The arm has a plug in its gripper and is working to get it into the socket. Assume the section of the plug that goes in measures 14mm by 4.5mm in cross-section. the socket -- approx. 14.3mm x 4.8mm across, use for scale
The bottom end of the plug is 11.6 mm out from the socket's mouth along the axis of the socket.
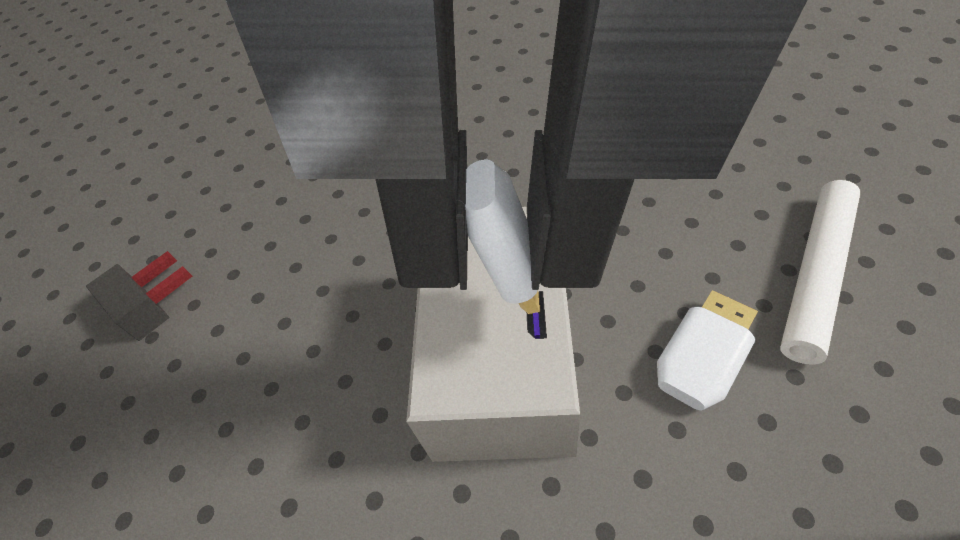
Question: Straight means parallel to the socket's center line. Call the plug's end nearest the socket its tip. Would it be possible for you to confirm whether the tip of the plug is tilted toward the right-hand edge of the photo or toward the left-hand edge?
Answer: It is tilted toward the right-hand edge.

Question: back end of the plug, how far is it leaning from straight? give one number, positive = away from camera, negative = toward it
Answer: +2°
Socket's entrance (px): [535, 314]
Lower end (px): [529, 289]
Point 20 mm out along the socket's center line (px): [532, 269]
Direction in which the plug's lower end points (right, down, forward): [0.33, 0.58, 0.74]
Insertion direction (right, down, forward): [0.12, 0.59, 0.80]
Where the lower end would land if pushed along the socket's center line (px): [531, 314]
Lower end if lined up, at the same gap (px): [534, 289]
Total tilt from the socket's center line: 12°
